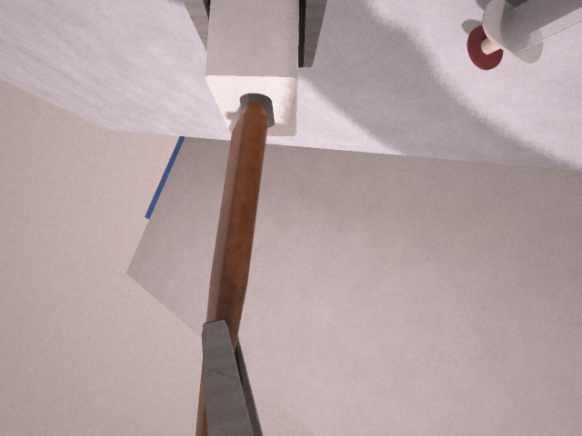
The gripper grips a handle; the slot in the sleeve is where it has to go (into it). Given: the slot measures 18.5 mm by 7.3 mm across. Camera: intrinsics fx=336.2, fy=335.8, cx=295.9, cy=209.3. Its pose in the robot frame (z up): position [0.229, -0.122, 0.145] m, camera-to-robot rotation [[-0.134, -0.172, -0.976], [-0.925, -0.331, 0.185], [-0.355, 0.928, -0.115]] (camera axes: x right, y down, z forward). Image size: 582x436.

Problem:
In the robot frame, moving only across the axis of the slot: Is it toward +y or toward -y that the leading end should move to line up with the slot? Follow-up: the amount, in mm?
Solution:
-y, 1.0 mm
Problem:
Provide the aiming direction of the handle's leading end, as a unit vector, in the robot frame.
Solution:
[-0.02, 0.26, -0.97]
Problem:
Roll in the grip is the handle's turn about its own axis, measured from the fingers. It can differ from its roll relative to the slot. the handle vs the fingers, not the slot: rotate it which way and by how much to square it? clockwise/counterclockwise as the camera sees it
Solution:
counterclockwise, 15°
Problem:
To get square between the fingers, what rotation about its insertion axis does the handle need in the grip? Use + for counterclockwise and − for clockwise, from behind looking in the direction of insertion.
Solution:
15°
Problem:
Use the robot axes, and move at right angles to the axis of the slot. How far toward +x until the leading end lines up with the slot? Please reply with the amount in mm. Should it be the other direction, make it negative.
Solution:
-2.4
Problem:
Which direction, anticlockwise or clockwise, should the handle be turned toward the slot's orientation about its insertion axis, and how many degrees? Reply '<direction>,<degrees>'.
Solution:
anticlockwise,23
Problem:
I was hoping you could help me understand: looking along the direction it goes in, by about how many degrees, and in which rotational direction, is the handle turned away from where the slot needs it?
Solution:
23° clockwise
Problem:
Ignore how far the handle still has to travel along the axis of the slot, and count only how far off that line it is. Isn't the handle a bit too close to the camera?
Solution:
Yes
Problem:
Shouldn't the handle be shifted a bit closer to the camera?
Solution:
No
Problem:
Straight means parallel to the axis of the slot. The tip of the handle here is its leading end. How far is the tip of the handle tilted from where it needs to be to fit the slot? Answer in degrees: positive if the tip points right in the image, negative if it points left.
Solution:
+5°
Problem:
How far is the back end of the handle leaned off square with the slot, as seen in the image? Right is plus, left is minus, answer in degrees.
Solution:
-5°
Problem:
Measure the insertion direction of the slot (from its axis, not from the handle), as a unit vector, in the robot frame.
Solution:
[0.00, 0.34, -0.94]
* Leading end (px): x=251, y=110
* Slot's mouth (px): x=258, y=112
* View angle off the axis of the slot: 64 deg
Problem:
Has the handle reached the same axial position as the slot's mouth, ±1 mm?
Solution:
Yes
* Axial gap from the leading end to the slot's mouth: 0.7 mm
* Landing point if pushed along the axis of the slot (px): x=251, y=108
